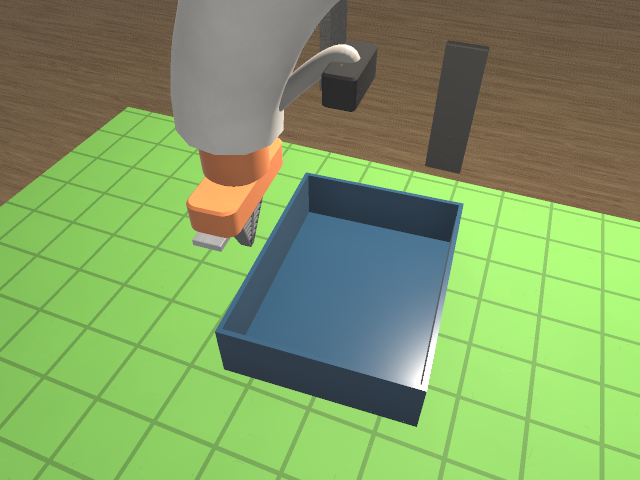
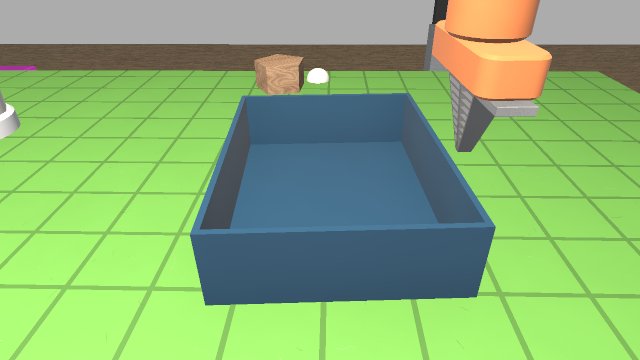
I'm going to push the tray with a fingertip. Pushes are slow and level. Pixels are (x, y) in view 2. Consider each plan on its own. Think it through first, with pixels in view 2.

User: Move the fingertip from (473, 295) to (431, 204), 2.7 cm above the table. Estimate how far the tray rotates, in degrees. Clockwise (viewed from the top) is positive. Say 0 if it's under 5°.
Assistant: Center of mass: (332, 183)
Looking along the push, its line passes 6.3 cm right of the center of mass.
Pushing on the right turns it counterclockwise.
Answer: -17

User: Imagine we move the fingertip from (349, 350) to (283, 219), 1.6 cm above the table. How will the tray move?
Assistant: Center of mass: (332, 183)
Looking along the push, its line passes 4.8 cm left of the center of mass.
Pushing on the left turns it clockwise.
Answer: It slides, and turns clockwise by about 15° (seen from above).

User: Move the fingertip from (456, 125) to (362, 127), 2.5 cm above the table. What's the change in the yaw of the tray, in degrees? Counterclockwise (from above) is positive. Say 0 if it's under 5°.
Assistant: Center of mass: (332, 183)
Looking along the push, its line passes 8.6 cm right of the center of mass.
Pushing on the right turns it counterclockwise.
Answer: 17

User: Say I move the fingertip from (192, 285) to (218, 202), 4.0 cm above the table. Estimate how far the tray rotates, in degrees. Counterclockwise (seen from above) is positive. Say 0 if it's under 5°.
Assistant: Center of mass: (332, 183)
Looking along the push, its line passes 7.4 cm left of the center of mass.
Pushing on the left turns it clockwise.
Answer: -14
